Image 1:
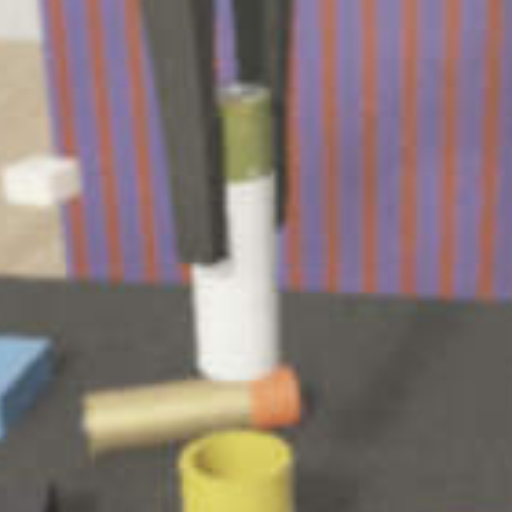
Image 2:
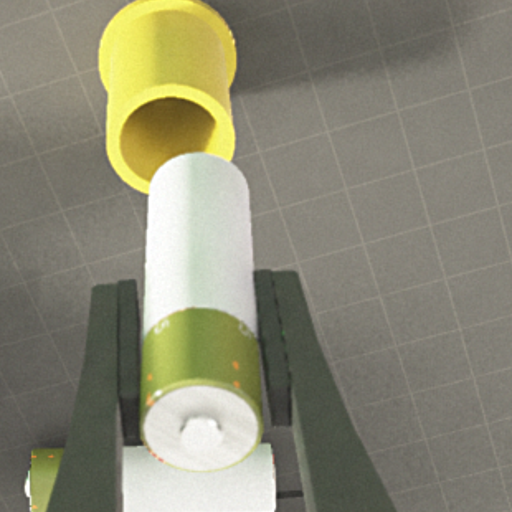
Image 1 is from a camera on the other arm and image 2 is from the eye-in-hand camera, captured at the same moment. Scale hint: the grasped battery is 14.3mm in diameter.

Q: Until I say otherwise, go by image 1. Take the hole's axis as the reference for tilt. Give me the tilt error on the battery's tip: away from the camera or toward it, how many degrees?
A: Away from the camera, 2.2°
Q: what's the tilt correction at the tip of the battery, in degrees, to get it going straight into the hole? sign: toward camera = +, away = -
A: +2.2°
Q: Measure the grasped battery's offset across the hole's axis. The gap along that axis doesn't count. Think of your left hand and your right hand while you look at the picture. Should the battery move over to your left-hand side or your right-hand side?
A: It should move over to the left-hand side.
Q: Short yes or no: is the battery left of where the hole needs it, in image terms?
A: No
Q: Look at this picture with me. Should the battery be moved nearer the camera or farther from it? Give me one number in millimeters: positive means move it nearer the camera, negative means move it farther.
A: +4 mm
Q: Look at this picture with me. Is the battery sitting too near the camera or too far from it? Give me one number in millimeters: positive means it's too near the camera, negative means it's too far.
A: -4 mm
